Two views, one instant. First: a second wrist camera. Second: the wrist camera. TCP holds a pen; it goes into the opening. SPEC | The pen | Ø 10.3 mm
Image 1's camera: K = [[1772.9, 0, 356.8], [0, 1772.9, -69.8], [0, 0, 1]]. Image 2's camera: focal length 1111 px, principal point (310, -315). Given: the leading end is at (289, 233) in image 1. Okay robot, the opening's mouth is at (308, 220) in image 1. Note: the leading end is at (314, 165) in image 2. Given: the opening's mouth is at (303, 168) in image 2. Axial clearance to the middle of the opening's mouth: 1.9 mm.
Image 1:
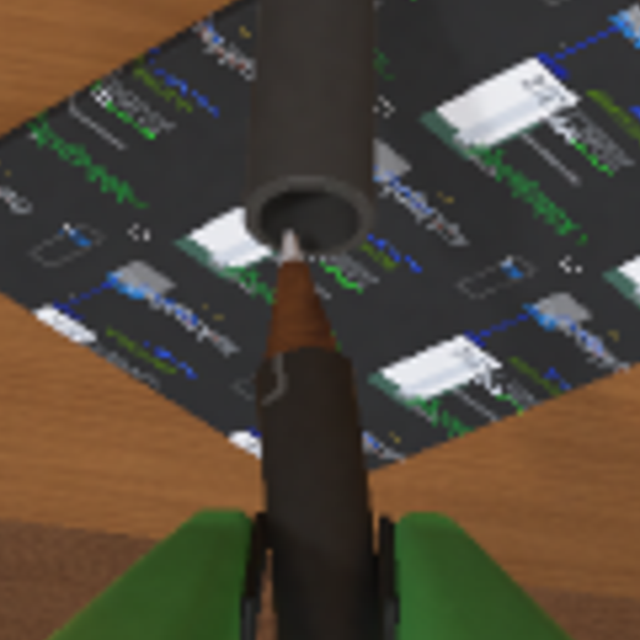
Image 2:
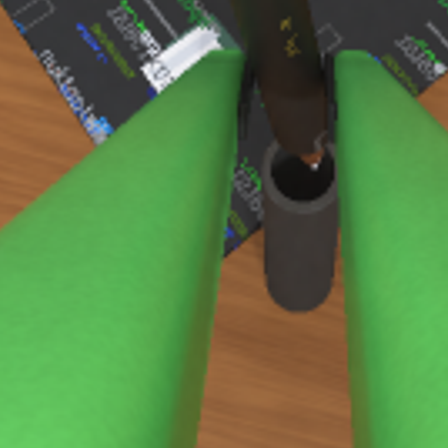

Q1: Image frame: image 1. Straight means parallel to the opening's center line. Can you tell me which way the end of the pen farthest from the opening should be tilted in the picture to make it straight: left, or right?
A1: Left
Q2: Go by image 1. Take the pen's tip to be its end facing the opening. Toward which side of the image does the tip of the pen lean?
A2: Left
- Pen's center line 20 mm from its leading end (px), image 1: (305, 391)
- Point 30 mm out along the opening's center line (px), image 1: (299, 465)
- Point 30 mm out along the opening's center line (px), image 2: (305, 97)
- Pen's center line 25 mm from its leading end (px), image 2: (298, 106)
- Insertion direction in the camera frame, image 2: [-0.02, 0.69, 0.72]
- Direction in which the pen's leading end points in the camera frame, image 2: [0.11, 0.69, 0.72]
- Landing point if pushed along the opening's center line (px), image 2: (314, 169)
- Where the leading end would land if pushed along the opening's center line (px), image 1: (290, 219)
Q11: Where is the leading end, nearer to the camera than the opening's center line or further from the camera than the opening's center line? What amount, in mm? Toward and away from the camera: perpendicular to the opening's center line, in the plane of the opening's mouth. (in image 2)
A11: 0 mm
